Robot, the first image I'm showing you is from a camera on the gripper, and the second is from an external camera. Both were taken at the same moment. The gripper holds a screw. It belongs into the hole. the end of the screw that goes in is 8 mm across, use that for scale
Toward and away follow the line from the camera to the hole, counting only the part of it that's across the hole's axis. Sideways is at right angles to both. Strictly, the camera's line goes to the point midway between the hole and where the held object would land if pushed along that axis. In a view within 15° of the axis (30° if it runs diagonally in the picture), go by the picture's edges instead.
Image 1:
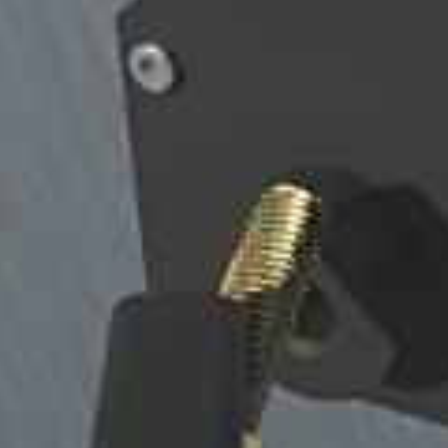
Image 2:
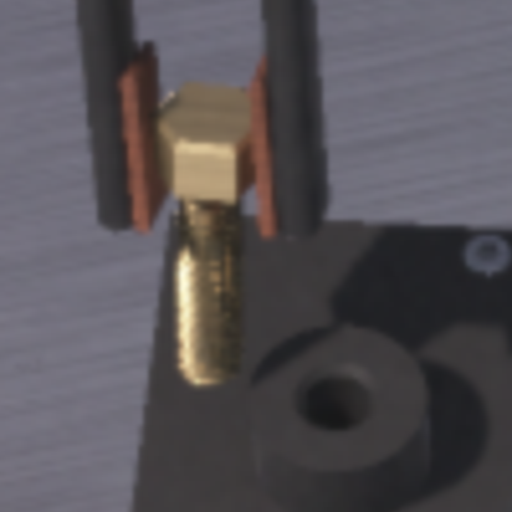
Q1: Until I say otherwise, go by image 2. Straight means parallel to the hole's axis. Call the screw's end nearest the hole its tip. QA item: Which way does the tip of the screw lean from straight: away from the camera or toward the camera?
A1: The tip leans 10° toward the camera.
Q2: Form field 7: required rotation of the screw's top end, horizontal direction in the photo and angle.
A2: Left, 6°
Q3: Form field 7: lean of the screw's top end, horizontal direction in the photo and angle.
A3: Right, 6°
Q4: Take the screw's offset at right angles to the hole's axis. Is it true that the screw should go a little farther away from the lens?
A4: No
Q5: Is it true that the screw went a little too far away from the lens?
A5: Yes
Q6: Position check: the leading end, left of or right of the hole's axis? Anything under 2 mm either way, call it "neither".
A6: left
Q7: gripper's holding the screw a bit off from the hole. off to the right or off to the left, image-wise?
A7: to the left
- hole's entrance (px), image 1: [297, 316]
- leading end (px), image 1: [293, 213]
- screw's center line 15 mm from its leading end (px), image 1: [253, 315]
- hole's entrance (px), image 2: [337, 397]
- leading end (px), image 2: [210, 365]
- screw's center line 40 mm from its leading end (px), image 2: [210, 116]
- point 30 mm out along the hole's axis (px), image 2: [320, 249]
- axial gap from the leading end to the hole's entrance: 2.9 mm
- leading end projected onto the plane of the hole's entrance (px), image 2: [212, 378]
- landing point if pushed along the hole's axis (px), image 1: [305, 198]
